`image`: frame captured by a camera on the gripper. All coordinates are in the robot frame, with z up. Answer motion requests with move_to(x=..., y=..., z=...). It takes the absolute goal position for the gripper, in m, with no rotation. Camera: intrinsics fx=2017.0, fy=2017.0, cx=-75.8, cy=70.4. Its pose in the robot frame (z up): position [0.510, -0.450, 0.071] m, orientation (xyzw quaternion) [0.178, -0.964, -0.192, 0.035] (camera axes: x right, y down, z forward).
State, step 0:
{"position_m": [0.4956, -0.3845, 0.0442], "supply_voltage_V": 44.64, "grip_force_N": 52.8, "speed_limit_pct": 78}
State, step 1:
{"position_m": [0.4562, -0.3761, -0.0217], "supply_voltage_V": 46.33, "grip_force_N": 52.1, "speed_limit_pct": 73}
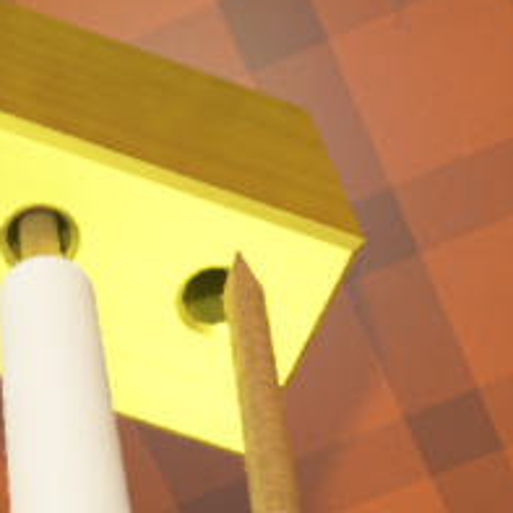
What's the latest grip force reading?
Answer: 52.1 N
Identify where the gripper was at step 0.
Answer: [0.4956, -0.3845, 0.0442]
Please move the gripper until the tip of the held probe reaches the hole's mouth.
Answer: move_to(x=0.4519, y=-0.3660, z=-0.0335)
